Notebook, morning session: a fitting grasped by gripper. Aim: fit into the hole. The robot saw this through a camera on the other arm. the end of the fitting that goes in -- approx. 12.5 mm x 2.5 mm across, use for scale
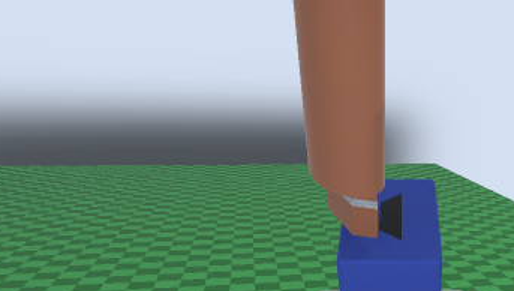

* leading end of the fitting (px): (348, 219)
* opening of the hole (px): (390, 215)
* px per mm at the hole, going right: 6.9
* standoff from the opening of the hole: 1 mm
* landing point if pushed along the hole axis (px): (349, 228)
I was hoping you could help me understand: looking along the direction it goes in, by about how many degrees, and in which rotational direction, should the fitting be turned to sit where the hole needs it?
29° clockwise
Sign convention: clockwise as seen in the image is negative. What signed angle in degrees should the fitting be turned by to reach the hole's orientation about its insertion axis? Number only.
-29
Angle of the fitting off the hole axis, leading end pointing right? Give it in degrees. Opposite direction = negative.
-1
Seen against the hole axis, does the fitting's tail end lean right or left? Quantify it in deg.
1° right
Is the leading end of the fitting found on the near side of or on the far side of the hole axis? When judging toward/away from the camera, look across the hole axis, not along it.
near side
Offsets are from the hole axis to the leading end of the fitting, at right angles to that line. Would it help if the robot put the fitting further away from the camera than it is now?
Yes
